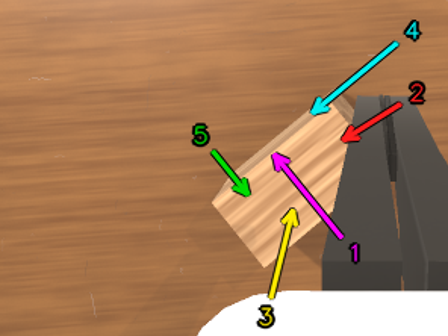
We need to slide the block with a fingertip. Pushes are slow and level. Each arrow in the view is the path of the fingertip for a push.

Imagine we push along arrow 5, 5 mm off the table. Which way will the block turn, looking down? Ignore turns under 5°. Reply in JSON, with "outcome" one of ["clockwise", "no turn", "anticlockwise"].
{"outcome": "anticlockwise"}
